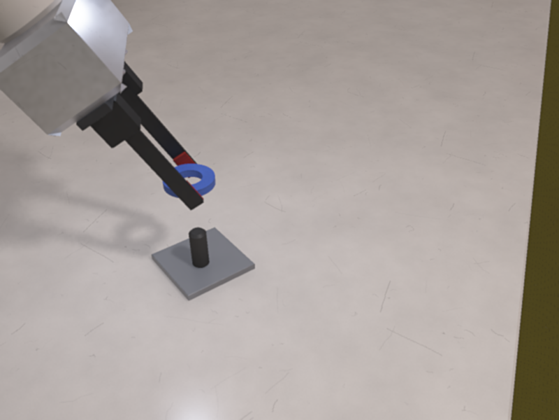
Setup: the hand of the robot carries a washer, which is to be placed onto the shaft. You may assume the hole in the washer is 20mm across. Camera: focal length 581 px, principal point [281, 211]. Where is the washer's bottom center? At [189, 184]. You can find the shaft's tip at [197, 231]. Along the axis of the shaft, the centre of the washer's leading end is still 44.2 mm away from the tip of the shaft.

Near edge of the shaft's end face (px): [197, 234]
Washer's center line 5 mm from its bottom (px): [188, 178]
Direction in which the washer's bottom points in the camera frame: [0.01, 0.81, 0.58]
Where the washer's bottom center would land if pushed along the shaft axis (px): [195, 232]
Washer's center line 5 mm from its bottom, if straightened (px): [188, 178]
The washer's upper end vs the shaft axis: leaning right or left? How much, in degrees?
0.0°
